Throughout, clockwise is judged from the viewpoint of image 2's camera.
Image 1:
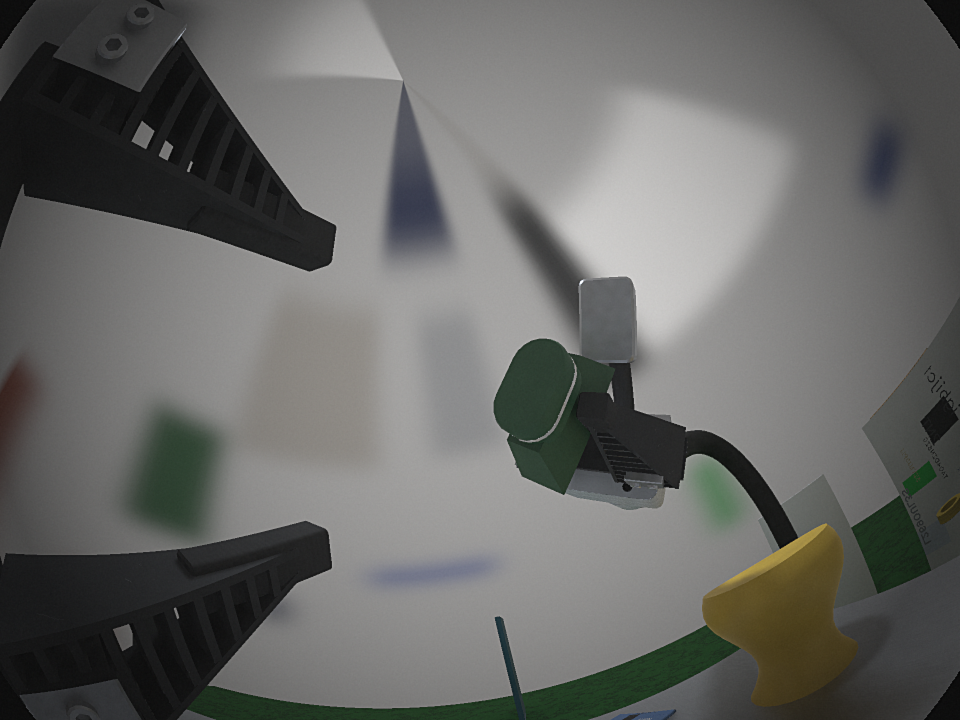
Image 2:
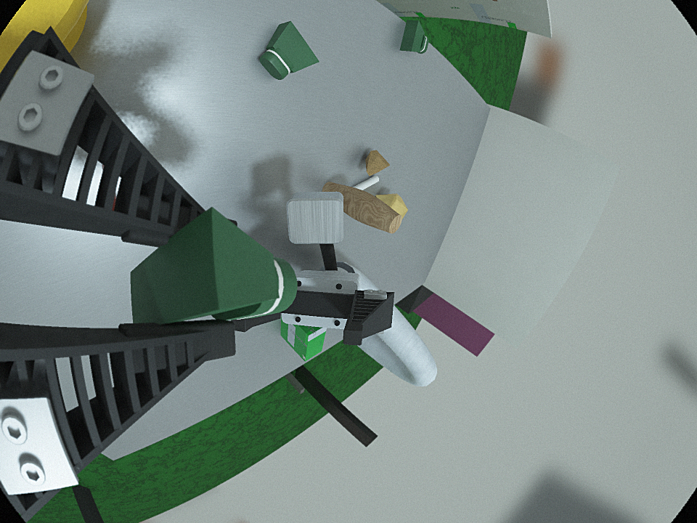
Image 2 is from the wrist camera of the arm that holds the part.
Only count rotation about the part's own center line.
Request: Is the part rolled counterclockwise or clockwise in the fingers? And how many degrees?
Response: counterclockwise, 12.6 degrees
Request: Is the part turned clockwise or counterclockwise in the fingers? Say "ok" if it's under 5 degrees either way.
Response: counterclockwise
